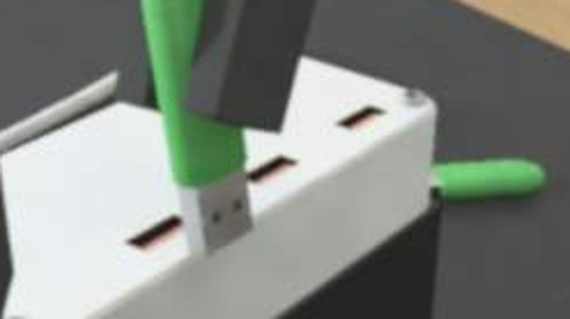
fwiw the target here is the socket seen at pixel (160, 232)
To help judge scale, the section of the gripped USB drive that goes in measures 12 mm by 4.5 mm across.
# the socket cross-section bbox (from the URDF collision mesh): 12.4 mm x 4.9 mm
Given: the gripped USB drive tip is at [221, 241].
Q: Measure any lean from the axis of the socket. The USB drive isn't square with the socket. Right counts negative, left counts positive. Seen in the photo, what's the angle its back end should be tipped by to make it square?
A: -6.5°

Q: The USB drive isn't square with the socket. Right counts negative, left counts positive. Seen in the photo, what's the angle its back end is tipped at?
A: 6.5°

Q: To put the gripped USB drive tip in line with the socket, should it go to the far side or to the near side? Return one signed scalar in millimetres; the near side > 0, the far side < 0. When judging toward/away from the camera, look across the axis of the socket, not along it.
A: -6

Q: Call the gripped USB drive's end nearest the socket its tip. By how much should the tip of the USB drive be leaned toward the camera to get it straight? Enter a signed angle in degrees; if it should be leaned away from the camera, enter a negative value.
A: -6.8°

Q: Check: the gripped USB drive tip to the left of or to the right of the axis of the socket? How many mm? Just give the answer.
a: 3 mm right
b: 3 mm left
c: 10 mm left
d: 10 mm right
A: d

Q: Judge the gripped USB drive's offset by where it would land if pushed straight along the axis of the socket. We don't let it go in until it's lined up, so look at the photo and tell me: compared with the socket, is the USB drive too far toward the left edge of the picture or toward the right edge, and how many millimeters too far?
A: Toward the right edge, 10 mm
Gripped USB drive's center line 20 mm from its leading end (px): [203, 124]
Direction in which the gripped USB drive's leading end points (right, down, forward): [0.08, 0.88, 0.46]
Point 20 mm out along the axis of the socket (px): [154, 122]
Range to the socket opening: 21.4 cm
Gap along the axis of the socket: 2 mm
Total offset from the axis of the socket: 12 mm
